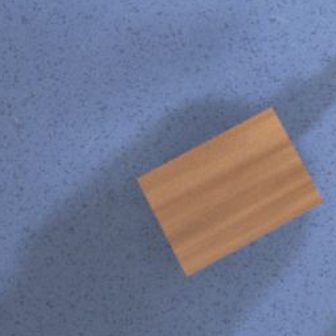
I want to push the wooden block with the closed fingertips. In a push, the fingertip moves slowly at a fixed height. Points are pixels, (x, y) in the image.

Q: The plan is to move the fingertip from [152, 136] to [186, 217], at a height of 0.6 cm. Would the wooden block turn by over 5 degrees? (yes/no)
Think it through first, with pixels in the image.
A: In the image, it goes mostly down.
The center of mass is at [231, 189].
The push's line passes left of the center of mass.
Pushing down, left of the center of mass, turns it counterclockwise.
Answer: yes
